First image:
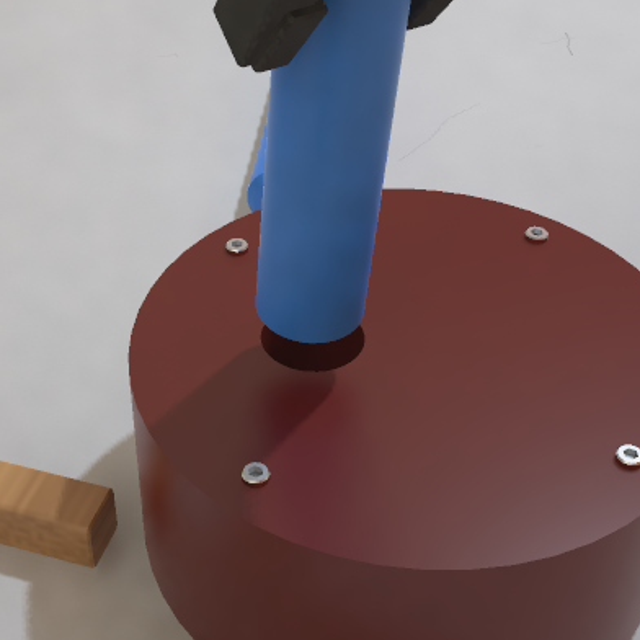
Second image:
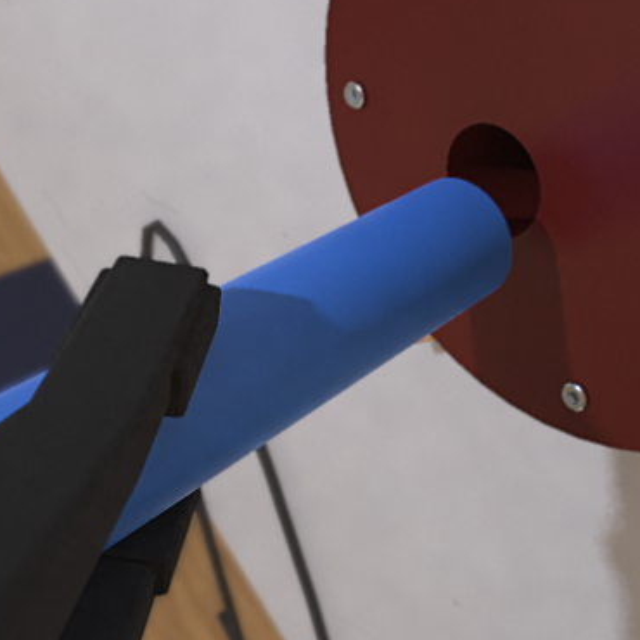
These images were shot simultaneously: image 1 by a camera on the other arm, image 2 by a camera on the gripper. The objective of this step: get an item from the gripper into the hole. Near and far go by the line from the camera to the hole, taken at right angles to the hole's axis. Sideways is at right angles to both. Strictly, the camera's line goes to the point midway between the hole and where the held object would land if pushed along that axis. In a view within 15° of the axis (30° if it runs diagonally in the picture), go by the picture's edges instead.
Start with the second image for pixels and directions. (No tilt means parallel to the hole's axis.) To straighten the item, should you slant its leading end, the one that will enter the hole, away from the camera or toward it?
toward
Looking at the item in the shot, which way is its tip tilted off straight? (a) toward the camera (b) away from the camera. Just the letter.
b
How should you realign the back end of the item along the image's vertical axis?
Tilt it up
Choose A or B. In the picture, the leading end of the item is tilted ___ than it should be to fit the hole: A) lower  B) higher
B
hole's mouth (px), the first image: x=312, y=337
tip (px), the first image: x=308, y=314
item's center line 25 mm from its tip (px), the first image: x=321, y=195
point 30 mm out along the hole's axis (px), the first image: x=317, y=195
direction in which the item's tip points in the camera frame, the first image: [-0.05, 0.74, 0.67]
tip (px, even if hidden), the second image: x=467, y=233
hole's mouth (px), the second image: x=492, y=181
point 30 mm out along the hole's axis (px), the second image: x=351, y=242
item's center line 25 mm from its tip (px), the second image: x=355, y=297
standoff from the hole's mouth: 0.97 cm
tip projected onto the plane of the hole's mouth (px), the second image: x=507, y=213
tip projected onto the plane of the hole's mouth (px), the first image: x=307, y=357
